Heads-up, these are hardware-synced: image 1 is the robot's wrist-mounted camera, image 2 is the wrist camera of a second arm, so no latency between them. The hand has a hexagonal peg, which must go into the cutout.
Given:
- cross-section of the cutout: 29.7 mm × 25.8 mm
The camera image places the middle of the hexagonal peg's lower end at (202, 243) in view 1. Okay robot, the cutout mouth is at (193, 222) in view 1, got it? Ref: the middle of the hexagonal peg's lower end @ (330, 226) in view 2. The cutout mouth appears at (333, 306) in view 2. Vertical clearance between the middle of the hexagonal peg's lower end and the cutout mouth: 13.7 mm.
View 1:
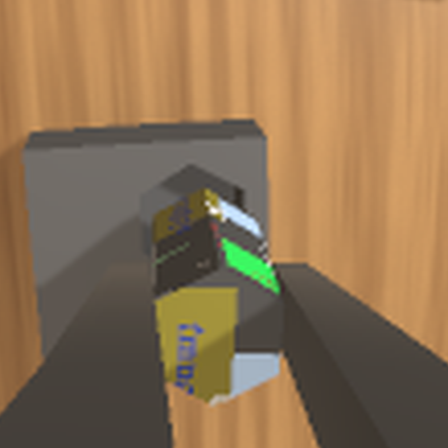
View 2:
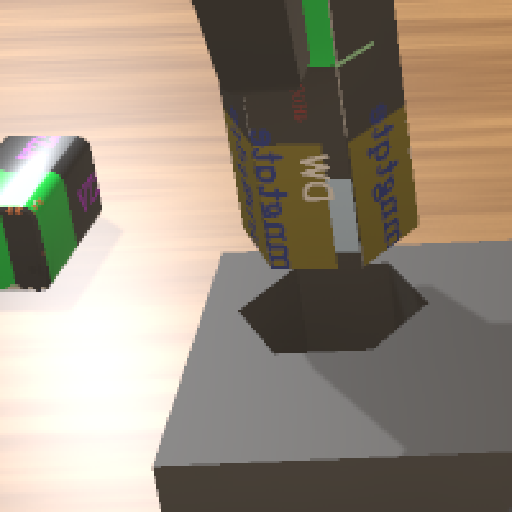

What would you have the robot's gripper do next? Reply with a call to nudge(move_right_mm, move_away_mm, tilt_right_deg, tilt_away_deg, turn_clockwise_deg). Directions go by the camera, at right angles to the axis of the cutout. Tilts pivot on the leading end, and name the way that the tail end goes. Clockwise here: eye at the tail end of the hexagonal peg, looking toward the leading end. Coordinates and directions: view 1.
nudge(-0.7, -1.3, 2, 0, -4)

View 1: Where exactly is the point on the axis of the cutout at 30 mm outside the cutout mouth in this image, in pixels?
(204, 263)

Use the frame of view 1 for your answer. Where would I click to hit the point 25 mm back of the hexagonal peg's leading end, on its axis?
(208, 282)

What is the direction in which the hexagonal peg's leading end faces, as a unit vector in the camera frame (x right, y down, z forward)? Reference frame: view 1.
[0.03, -0.39, 0.92]

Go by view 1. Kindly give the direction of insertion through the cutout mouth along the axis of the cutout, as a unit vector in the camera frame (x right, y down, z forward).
[-0.01, -0.39, 0.92]

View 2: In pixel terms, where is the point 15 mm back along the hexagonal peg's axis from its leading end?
(318, 140)

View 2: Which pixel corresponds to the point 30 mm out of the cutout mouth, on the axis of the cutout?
(310, 134)

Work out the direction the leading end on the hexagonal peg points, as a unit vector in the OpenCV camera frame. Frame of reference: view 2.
[0.04, 0.85, 0.52]

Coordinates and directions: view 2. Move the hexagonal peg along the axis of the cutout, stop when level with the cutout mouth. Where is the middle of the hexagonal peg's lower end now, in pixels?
(340, 303)

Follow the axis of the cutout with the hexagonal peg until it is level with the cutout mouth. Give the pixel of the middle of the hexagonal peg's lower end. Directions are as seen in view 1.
(197, 226)
